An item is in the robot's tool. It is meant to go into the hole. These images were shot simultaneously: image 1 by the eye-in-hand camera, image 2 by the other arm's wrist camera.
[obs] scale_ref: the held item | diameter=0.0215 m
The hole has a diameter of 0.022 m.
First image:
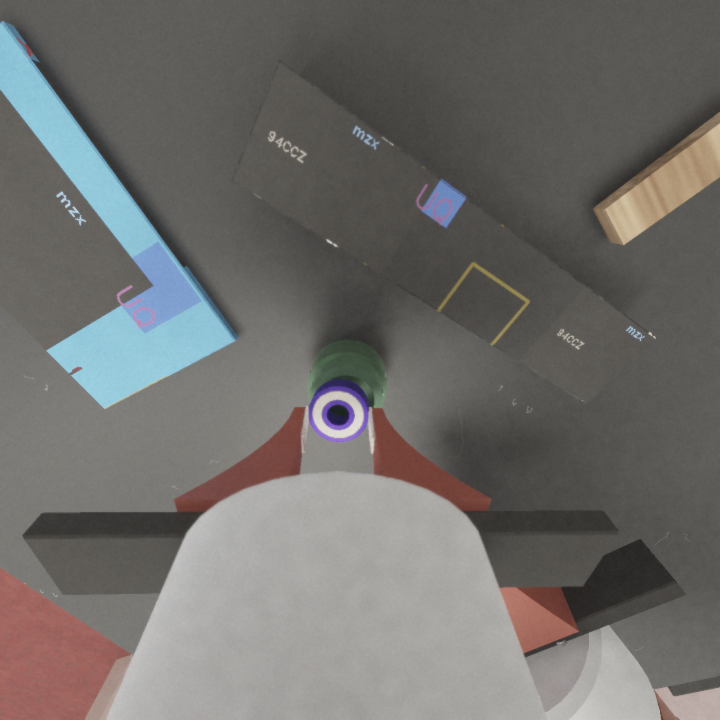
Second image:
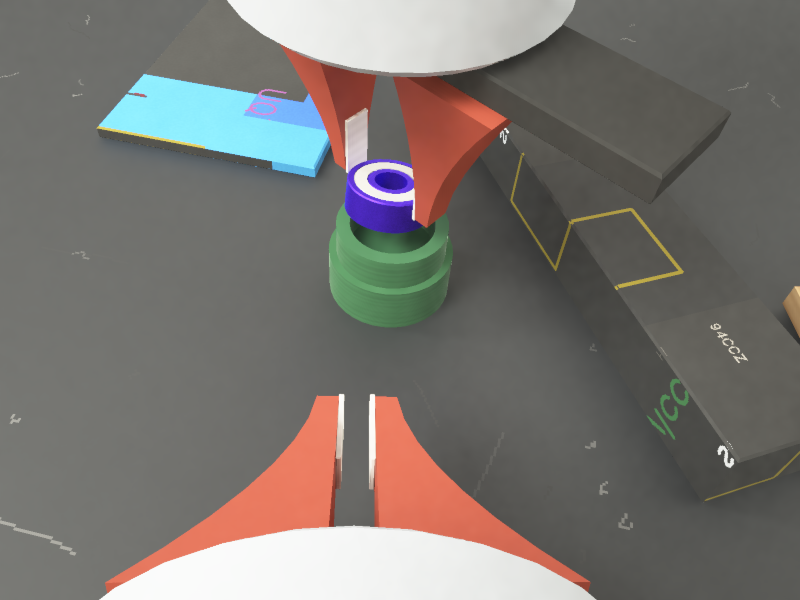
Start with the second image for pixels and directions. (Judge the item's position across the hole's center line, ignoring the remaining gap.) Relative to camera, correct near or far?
Near

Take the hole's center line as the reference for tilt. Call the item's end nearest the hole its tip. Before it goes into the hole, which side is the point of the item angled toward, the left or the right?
It's angled toward the left.

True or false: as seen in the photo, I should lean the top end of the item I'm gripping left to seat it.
True

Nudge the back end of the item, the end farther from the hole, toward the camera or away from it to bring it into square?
Toward the camera

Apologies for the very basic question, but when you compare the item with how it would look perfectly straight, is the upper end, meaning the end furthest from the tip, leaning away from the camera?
Yes

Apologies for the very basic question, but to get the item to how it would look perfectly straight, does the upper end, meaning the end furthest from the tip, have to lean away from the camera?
No

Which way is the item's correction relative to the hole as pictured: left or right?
Right

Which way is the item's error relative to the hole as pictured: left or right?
Left
